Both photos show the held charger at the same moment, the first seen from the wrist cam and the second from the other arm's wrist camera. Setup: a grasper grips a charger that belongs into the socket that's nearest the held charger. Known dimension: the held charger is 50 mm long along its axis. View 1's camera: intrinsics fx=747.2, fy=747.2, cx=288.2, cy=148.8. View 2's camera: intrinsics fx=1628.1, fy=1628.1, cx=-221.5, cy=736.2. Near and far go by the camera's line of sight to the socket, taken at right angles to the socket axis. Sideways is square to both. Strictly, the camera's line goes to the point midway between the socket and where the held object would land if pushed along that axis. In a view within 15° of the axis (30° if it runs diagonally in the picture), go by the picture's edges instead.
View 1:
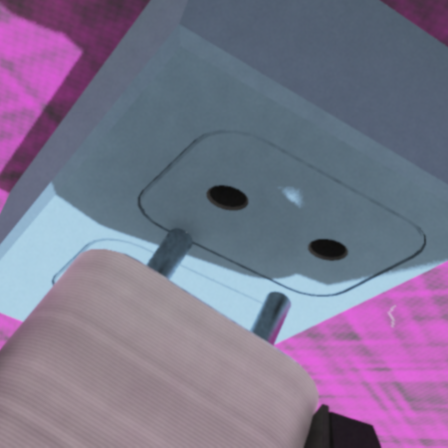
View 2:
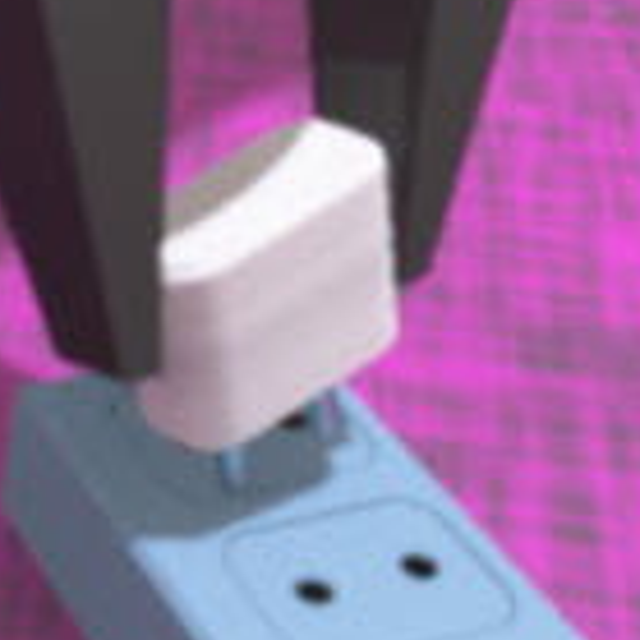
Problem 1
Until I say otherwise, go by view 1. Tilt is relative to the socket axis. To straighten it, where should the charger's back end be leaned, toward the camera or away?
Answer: It should be leaned away from the camera.
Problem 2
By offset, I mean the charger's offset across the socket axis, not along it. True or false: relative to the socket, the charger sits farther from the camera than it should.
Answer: True
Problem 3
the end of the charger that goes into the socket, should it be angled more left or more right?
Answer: left
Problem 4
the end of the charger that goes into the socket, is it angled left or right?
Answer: right
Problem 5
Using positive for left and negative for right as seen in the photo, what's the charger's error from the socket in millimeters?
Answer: +6.0 mm
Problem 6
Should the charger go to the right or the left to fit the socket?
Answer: It should go to the right.
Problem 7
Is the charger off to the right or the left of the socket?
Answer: It's off to the left.
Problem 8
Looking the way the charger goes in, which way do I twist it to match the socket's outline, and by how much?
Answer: Clockwise, 11°
